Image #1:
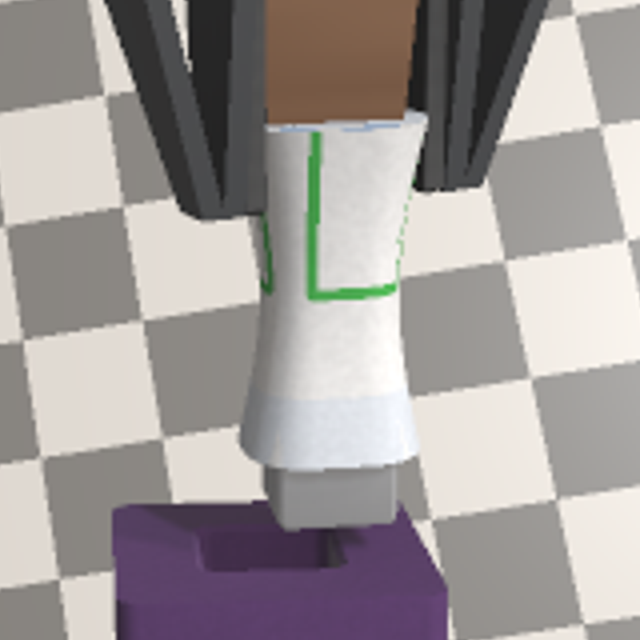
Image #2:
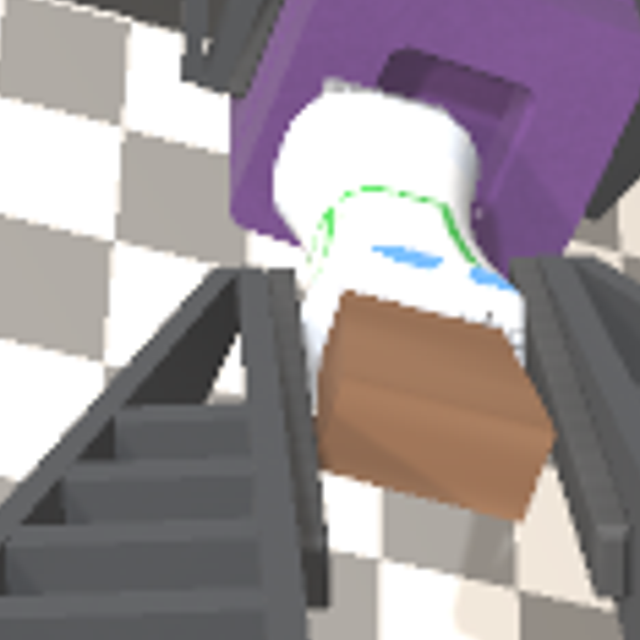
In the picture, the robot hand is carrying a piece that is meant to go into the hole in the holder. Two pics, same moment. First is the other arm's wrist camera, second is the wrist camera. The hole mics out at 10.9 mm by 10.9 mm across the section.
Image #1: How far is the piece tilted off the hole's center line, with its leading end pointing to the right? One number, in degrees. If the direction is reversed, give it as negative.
0
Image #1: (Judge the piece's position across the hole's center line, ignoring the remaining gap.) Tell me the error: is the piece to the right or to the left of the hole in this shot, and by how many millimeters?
To the right, 4.9 millimeters
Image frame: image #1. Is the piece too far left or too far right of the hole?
right
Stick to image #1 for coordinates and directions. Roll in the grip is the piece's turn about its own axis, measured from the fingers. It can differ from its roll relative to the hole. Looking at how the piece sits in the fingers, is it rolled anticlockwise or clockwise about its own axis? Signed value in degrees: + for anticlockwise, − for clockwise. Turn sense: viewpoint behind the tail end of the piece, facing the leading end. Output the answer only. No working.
-18
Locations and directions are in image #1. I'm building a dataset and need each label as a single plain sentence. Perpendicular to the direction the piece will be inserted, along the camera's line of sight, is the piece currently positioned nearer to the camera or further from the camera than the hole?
It is positioned further from the camera.
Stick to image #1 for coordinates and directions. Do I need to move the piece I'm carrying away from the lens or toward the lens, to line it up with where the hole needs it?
I need to move it toward the lens.
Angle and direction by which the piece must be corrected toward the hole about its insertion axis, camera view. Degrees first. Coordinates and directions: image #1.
4° clockwise
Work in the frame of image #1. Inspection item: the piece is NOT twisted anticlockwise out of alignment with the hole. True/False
False
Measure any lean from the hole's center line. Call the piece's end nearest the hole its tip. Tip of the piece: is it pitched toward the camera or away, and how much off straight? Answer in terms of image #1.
Away, 4°
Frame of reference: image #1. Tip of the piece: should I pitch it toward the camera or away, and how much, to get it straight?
Toward, 4°
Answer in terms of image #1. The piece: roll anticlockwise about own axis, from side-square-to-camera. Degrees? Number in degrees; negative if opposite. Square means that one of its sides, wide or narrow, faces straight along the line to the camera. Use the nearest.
+11
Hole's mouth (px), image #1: (267, 546)
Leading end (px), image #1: (327, 506)
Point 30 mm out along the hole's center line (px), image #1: (264, 178)
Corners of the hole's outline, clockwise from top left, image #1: (197, 527), (326, 523), (343, 566), (204, 570)
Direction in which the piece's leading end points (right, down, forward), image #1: [0.04, 0.95, 0.31]
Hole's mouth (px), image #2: (439, 134)
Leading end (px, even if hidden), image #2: (369, 149)
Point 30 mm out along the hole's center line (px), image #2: (476, 340)
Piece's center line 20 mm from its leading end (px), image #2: (393, 262)
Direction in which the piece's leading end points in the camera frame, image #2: [0.02, -0.29, 0.96]
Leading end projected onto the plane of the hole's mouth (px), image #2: (367, 133)
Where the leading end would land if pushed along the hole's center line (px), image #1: (327, 537)
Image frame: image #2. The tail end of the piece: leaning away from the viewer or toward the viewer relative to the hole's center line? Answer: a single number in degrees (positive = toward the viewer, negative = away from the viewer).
+4
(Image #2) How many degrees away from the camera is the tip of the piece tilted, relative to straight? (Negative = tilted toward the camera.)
4°
